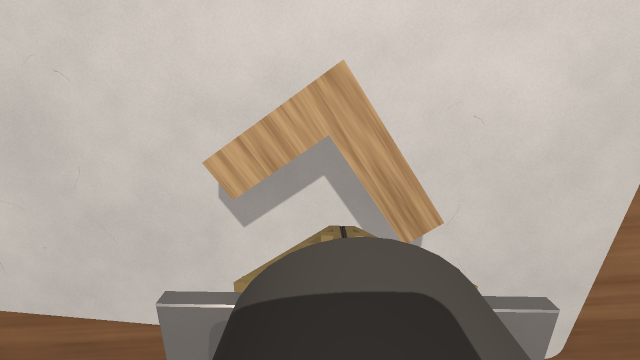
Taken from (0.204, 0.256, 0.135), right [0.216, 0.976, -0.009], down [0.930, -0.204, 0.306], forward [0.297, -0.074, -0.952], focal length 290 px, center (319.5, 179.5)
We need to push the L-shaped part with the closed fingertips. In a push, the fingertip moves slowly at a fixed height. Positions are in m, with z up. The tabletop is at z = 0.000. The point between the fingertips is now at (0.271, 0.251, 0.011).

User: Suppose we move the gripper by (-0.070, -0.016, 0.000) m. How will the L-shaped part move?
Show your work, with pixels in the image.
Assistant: The push goes from (341, 232) to (268, 89).
In the image, it goes mostly up.
The center of mass is at (333, 151).
The push's line passes left of the center of mass.
Pushing up, left of the center of mass, turns it clockwise.
Answer: It slides, and turns clockwise by about 35° (seen from above).

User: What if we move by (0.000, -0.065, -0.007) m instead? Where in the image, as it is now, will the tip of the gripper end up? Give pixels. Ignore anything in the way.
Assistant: (216, 250)

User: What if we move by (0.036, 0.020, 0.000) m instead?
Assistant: (393, 287)
